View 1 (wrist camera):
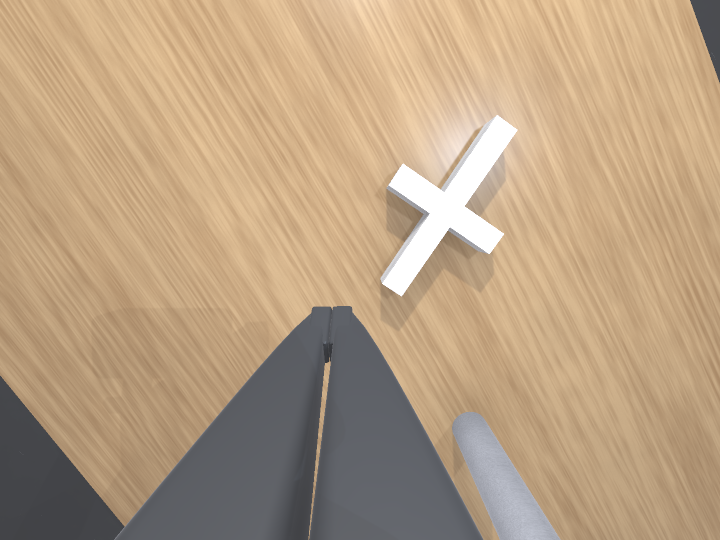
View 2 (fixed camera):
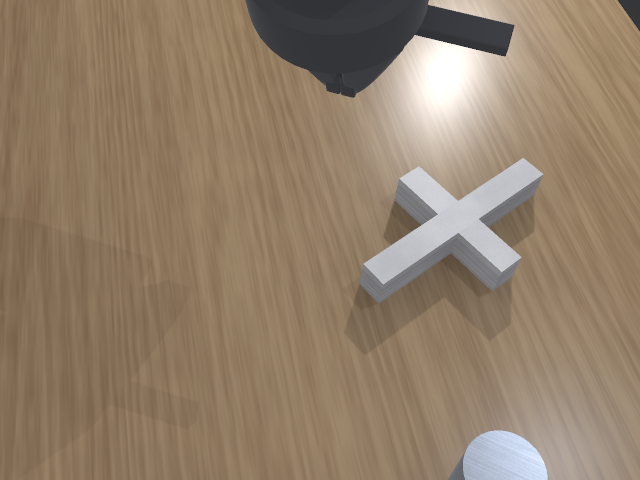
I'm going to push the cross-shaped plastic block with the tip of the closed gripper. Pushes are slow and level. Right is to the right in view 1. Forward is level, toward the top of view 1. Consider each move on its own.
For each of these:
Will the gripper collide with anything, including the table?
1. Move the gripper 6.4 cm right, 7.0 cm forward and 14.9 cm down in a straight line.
Yes.
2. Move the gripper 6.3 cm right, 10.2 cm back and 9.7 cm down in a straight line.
Yes.
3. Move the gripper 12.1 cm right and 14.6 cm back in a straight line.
No.
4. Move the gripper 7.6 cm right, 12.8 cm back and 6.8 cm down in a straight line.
Yes.
